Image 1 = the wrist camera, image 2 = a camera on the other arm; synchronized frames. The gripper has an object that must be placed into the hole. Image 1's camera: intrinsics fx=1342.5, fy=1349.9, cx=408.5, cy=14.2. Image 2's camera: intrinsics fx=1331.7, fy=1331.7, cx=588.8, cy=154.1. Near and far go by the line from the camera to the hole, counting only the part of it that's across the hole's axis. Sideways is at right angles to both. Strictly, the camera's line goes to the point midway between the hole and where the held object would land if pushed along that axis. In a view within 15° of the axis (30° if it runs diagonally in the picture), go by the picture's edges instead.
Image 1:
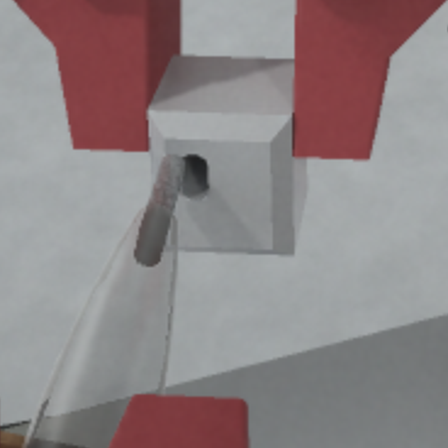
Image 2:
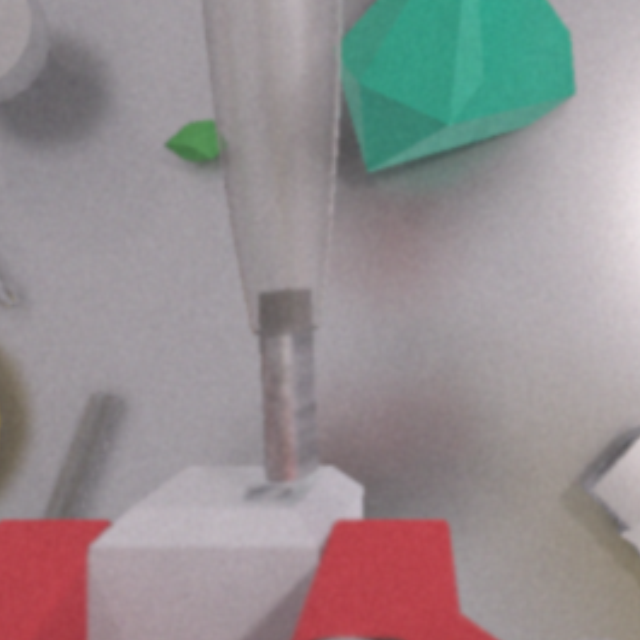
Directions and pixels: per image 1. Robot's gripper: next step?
Tilt the object's tail end 3° left, pivoting on its tip. Turn it 14° counterclockwise, as seen from its tail end. Move the object 2.6 mm right and 0.6 mm away from the camera. Then push it straight in.

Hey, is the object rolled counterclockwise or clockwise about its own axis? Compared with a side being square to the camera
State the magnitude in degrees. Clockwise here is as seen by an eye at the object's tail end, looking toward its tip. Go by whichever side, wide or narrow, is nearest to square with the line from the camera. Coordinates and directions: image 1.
Counterclockwise, 3°

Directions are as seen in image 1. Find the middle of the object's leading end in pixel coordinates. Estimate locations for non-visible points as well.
[170, 173]

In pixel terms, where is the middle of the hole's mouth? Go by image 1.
[193, 178]

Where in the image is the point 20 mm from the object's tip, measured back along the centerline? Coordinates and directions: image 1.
[140, 277]

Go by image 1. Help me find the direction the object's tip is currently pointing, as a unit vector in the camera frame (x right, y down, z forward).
[-0.01, -0.41, 0.91]

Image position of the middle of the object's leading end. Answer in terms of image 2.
[292, 474]

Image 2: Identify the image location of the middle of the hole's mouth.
[268, 491]

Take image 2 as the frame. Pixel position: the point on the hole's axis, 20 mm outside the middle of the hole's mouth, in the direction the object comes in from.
[269, 236]

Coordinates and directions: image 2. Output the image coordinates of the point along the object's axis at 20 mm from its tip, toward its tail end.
[281, 216]

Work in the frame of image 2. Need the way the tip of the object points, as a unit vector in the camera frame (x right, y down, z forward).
[0.05, 1.00, -0.02]

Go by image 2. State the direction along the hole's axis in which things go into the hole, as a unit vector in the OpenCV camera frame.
[0.00, 1.00, -0.02]

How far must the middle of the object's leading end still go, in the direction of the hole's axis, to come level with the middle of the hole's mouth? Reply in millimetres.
1.6 mm

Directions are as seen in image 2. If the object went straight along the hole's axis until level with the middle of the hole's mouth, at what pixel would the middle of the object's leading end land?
[292, 496]

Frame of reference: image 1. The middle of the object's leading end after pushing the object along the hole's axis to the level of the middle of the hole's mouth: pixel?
[173, 166]

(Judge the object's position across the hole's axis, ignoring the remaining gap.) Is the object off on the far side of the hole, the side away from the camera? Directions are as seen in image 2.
No

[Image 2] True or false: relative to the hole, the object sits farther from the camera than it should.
False
